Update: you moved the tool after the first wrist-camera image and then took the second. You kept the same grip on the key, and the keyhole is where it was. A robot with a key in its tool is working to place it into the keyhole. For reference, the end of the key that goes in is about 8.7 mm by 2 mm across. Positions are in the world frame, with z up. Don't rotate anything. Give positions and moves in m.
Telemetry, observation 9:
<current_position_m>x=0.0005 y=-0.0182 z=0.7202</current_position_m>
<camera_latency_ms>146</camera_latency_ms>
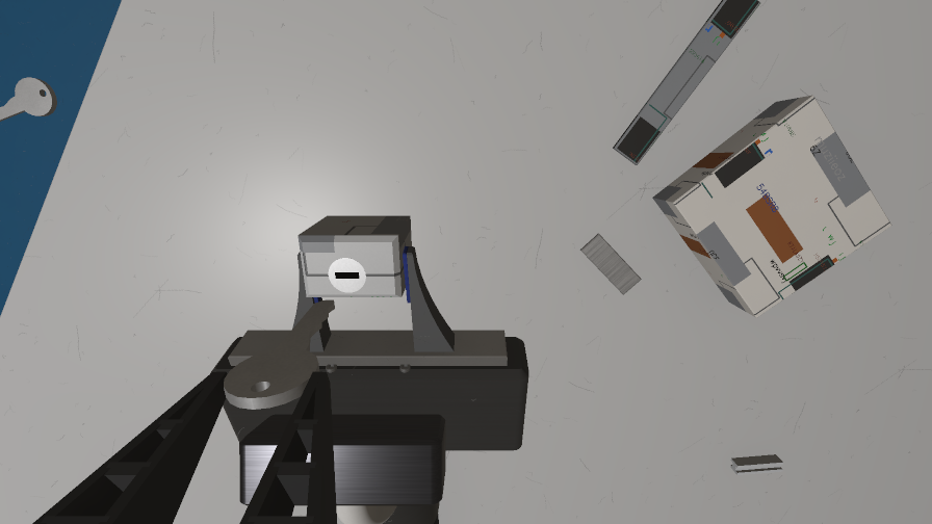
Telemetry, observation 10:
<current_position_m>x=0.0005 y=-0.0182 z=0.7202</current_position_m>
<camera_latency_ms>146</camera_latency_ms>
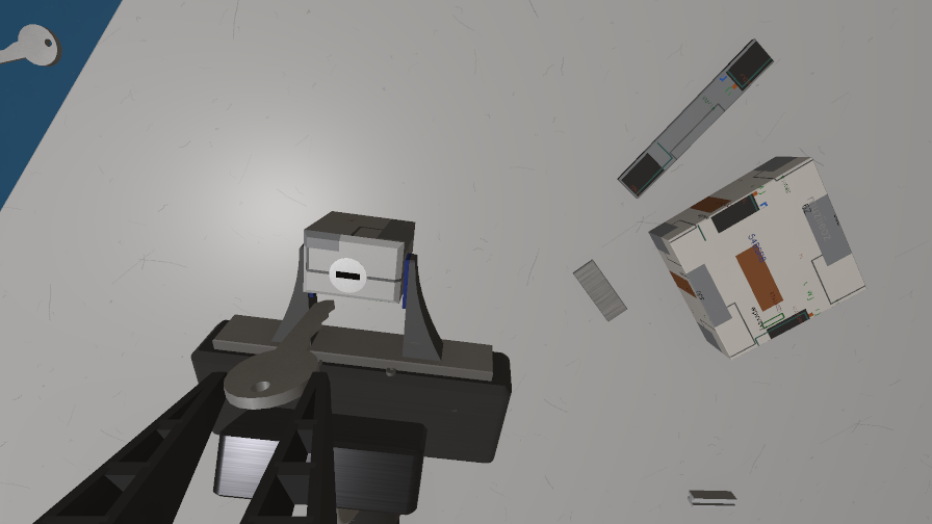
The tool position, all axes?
x=0.0005 y=-0.0182 z=0.7202
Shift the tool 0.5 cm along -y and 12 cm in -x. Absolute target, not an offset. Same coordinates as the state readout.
x=-0.1195 y=-0.0232 z=0.7202
